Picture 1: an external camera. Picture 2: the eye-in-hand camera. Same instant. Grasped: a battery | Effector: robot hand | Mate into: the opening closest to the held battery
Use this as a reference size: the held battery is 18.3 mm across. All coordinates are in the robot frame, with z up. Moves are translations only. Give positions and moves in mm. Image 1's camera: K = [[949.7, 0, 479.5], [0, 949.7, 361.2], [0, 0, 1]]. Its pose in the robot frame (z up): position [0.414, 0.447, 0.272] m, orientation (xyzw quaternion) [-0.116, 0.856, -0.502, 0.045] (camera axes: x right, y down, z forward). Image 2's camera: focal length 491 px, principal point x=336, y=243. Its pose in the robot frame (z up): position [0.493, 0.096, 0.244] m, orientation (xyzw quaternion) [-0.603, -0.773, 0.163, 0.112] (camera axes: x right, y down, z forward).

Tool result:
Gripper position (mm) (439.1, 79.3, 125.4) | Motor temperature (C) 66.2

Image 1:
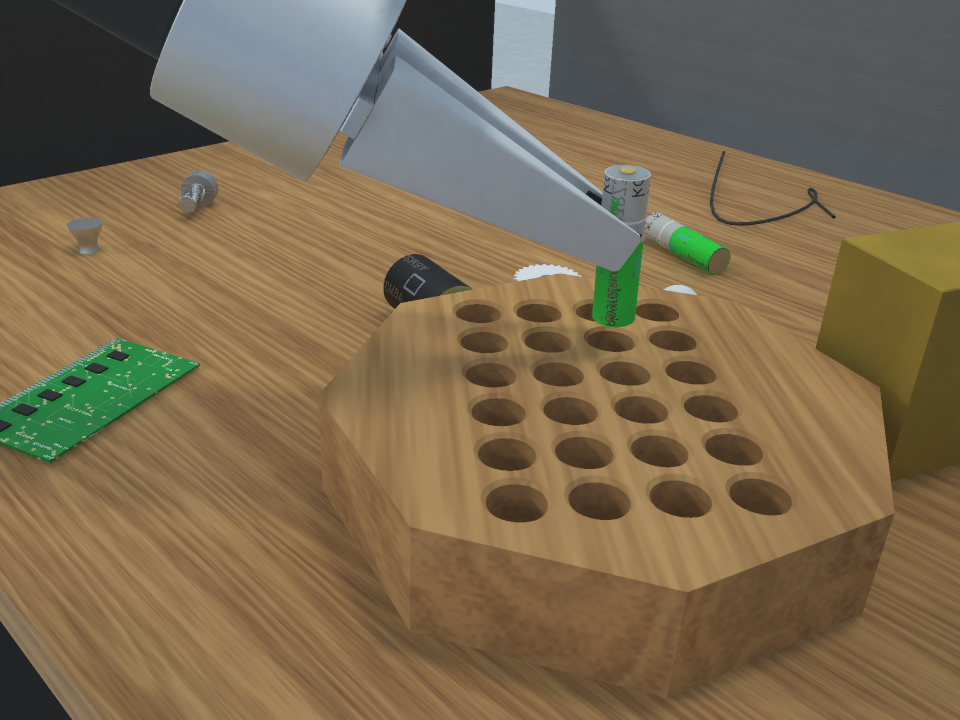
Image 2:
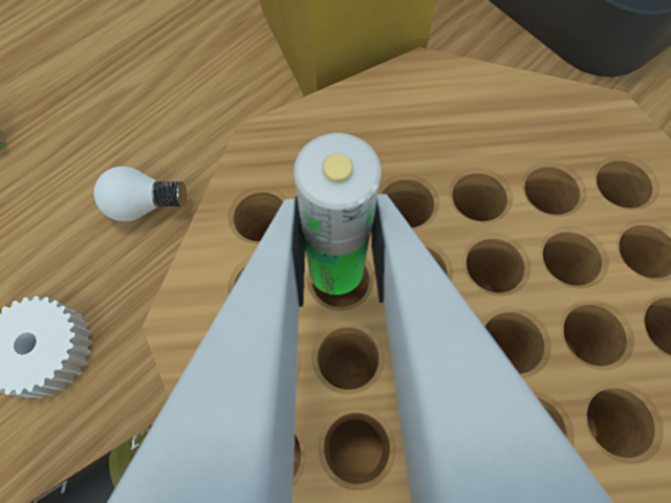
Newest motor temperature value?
66.2 C
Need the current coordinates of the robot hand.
(439.1, 79.3, 125.4)
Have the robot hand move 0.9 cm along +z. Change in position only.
(0.0, 0.0, 9.0)
